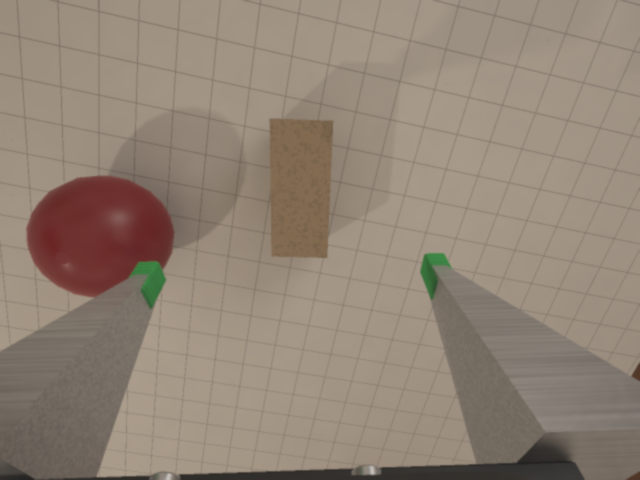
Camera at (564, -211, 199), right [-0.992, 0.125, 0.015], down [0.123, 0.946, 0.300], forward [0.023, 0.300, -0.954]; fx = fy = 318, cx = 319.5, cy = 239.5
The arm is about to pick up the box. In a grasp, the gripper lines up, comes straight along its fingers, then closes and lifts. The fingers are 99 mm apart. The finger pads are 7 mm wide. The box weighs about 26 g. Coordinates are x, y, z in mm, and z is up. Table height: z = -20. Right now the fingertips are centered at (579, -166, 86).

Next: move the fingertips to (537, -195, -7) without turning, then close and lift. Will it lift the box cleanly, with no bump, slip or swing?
No.

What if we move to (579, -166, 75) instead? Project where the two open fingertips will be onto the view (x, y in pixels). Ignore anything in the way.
(174, 261) and (412, 253)

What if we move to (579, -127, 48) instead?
(215, 310) and (401, 304)

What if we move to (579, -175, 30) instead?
(205, 215) and (388, 210)

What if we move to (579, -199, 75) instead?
(152, 182) and (409, 174)
